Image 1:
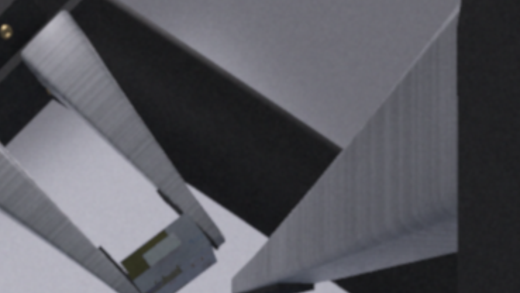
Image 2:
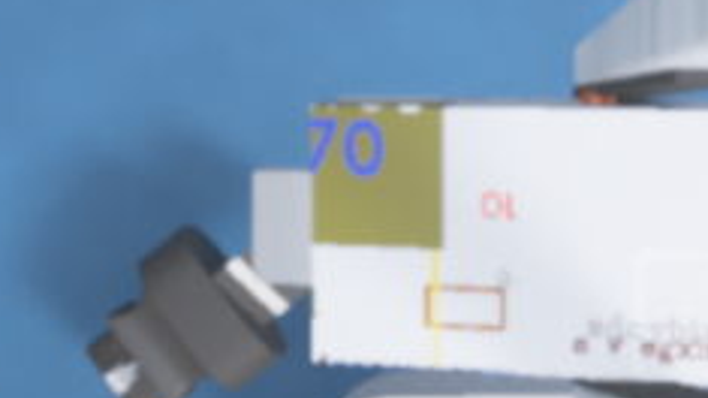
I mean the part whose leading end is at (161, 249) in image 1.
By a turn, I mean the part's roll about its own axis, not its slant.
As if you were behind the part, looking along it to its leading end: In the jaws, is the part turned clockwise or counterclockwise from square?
Counterclockwise
